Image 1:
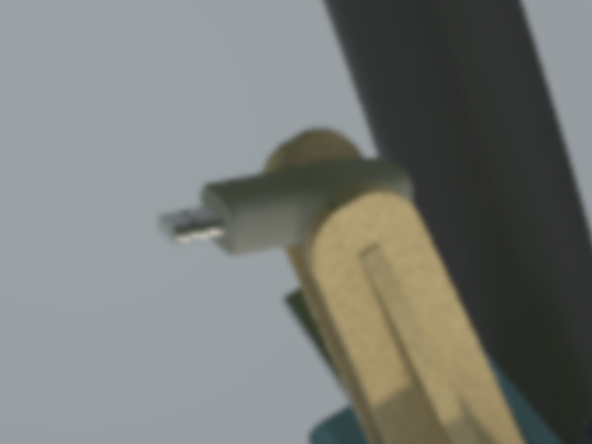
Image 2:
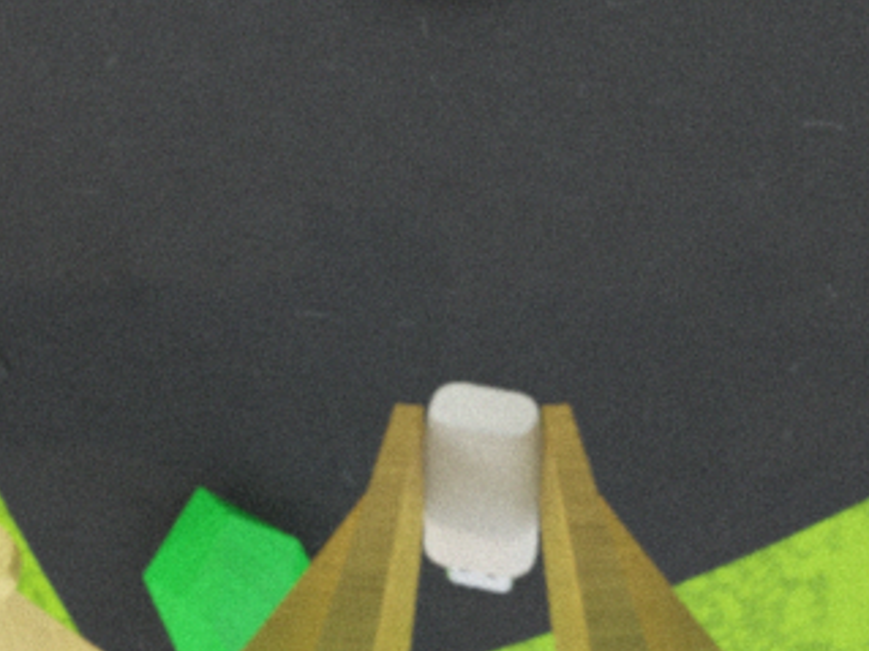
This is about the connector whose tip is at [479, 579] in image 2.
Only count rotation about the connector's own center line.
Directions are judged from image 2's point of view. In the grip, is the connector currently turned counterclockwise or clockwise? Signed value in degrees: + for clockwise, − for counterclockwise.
14

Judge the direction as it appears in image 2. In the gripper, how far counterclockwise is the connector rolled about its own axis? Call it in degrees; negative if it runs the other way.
-14

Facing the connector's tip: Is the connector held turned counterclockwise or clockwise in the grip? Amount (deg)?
14° counterclockwise
